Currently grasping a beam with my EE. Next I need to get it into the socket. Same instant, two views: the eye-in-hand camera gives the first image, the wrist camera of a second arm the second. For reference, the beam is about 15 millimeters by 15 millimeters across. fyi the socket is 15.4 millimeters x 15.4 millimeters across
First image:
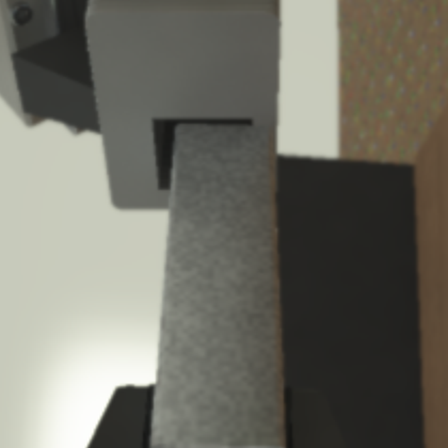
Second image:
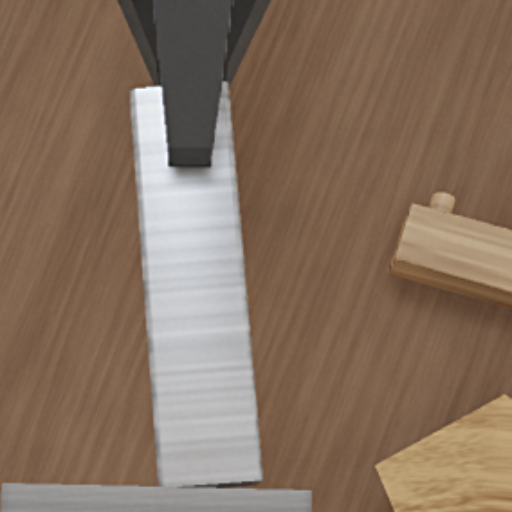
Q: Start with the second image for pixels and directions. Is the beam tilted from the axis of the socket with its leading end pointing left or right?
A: right

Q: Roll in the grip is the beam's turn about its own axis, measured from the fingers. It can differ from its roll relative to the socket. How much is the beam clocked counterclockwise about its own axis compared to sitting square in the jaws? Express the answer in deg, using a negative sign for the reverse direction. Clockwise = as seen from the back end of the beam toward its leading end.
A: 0

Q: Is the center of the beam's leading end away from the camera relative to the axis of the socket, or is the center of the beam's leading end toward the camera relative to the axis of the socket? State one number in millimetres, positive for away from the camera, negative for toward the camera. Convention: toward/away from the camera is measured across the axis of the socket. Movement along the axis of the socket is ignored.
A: +3.1

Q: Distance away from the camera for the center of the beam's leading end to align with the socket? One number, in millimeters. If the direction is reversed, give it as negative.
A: -3.1

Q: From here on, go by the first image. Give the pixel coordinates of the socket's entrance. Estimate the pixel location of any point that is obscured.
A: [203, 155]

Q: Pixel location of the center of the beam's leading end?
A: [223, 163]

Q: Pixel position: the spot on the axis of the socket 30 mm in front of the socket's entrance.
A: [195, 304]

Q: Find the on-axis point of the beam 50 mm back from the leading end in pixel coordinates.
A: [218, 419]

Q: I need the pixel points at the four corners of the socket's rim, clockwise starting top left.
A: [151, 118], [252, 118], [252, 189], [158, 189]

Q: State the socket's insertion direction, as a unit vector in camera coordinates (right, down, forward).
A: [0.02, -0.74, 0.67]

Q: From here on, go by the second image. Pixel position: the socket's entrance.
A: [205, 492]

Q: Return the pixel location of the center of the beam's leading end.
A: [209, 486]

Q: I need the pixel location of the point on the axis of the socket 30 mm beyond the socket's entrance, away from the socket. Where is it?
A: [209, 290]

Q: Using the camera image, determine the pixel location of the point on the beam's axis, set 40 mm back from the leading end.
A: [188, 228]

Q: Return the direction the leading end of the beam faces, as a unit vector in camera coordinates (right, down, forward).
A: [0.07, 0.99, -0.12]

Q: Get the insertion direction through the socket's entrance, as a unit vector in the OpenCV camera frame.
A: [-0.02, 0.99, -0.10]

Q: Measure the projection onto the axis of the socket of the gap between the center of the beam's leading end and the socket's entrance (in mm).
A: 0.9 mm

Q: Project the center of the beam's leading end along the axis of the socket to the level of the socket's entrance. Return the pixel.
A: [209, 493]

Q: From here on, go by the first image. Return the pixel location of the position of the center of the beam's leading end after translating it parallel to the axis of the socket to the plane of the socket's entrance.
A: [223, 159]
